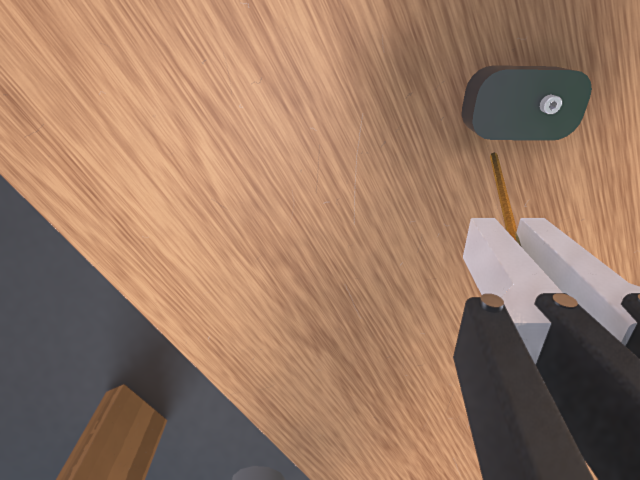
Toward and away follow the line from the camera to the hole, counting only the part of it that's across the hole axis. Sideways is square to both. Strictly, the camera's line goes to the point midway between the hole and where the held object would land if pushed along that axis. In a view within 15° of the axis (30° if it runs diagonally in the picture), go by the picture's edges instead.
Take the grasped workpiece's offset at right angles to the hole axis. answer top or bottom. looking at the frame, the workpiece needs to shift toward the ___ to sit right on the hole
top
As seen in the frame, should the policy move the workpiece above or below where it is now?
Above
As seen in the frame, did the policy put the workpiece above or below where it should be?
Below
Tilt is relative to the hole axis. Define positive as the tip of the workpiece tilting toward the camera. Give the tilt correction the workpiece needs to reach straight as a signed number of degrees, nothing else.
8
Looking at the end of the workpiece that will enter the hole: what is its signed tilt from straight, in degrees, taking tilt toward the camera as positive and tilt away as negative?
-8°
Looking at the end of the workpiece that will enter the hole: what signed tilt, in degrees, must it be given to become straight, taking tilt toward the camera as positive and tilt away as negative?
8°
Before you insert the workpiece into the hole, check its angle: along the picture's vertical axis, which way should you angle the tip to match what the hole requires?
Down
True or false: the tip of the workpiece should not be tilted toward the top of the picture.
True
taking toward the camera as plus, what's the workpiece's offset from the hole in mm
+9.8 mm
